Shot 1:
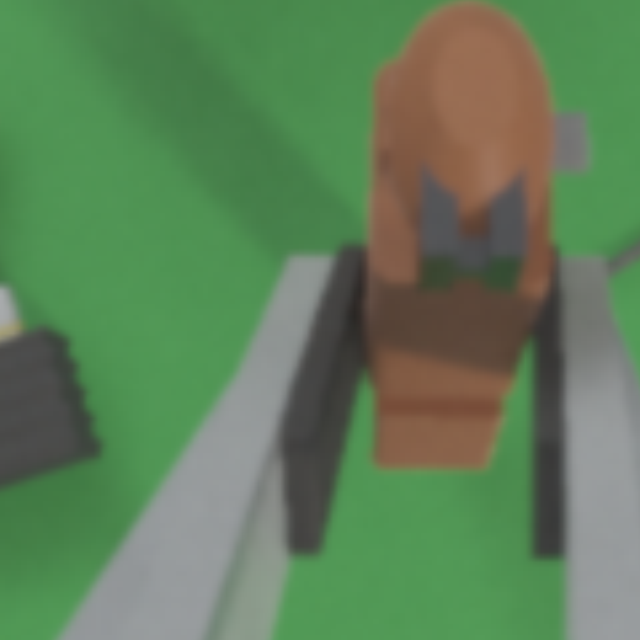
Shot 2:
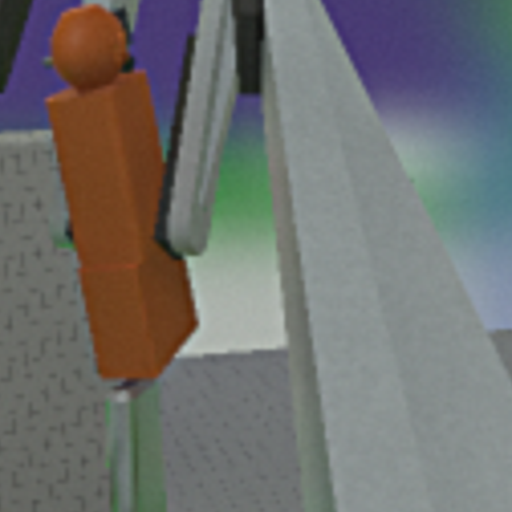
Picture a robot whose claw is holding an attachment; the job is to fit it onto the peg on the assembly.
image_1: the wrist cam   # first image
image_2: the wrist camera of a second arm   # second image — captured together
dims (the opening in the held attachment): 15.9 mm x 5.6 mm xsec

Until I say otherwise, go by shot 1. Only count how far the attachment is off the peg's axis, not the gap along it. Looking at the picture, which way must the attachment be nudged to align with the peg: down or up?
Up

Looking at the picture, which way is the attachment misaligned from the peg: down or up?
Down

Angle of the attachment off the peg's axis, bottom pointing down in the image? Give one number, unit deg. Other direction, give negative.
11

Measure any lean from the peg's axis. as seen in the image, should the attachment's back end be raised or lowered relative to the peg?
it should be lowered.

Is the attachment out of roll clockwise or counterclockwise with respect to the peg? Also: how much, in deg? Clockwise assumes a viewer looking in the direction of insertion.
clockwise, 2 degrees

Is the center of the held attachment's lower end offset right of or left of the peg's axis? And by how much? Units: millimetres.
right, 0.3 mm
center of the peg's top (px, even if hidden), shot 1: (428, 275)
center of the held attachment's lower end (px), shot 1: (430, 364)
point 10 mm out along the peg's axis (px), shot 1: (425, 259)
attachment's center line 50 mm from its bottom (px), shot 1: (463, 162)
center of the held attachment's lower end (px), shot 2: (151, 352)
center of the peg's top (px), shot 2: (132, 381)
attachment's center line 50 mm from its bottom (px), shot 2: (95, 77)
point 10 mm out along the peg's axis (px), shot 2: (129, 320)
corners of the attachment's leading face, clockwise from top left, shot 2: (145, 327), (201, 325), (158, 379), (98, 380)
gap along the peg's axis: 2.6 mm
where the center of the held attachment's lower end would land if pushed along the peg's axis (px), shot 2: (152, 367)
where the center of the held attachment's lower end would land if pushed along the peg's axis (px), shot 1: (430, 366)

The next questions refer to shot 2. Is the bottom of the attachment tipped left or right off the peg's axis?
right

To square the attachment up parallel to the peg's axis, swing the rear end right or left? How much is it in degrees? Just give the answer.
right, 8 degrees

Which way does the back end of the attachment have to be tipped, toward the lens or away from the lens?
Away from the lens

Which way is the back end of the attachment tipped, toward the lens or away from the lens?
Toward the lens
